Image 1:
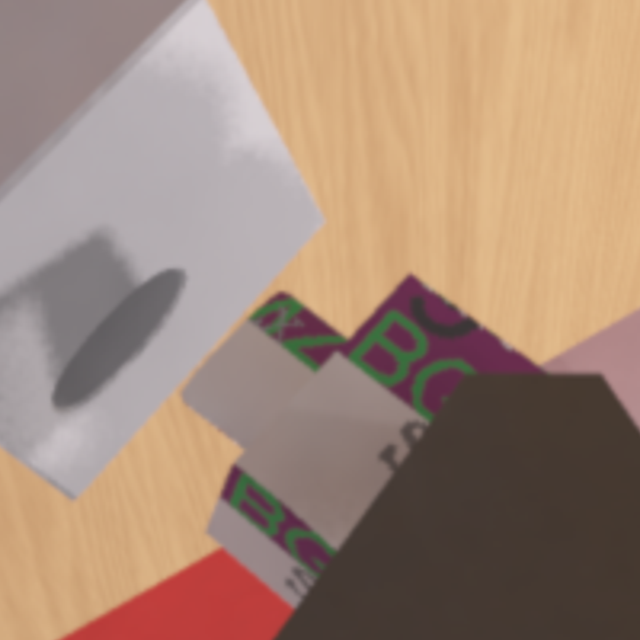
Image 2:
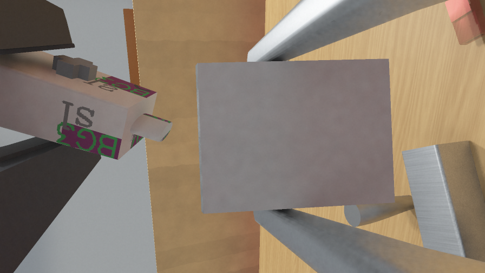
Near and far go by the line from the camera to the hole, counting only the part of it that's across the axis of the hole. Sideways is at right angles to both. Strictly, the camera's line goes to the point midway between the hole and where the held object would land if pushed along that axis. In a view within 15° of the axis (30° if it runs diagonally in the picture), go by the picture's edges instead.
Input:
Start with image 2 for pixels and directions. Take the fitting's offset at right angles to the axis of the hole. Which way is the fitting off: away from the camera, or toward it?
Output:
away

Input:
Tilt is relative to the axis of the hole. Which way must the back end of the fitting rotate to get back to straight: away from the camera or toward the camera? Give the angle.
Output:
Toward the camera, 2°

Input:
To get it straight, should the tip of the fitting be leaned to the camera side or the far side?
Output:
Lean it 2° to the far side.

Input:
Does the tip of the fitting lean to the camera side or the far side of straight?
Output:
It leans to the camera side, by 2°.

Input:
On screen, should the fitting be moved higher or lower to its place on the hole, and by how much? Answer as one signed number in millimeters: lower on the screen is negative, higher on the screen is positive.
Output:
+2.9 mm

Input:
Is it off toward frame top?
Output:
No

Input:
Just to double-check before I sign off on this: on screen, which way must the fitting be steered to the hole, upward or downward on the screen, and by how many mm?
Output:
Upward, 2.9 mm

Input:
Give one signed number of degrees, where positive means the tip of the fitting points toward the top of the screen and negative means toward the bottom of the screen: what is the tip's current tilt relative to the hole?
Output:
-20

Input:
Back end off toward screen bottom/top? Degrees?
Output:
Toward screen top, 20°

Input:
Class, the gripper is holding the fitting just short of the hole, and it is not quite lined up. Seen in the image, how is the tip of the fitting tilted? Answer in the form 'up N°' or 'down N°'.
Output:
down 20°
